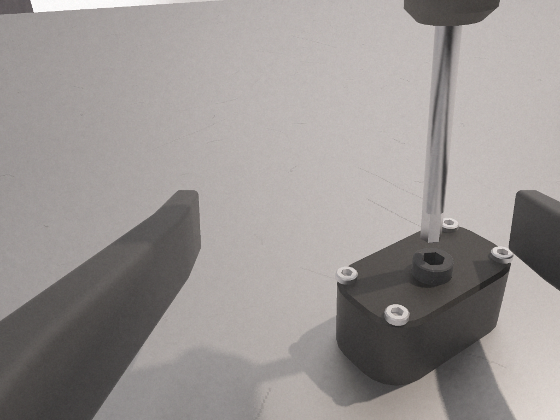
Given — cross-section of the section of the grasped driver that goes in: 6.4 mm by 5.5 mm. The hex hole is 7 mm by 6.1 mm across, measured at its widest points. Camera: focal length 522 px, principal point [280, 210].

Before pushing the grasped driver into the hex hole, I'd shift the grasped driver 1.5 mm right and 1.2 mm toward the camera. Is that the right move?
No. Swing the grasped driver's top 2° right, pivoting on its leading end. Roll it 3° counterclockwise, as seen from its top. Then make that move, and guide it straight in.
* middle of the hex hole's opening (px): [433, 258]
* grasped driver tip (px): [430, 238]
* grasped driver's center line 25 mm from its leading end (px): [437, 161]
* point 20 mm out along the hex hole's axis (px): [441, 201]
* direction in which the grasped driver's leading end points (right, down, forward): [0.07, 0.87, 0.50]
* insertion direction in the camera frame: [0.05, 0.85, 0.53]
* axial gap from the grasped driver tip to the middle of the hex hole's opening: 6.4 mm
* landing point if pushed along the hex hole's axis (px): [428, 255]
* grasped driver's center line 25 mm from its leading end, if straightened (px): [440, 162]
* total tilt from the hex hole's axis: 3°
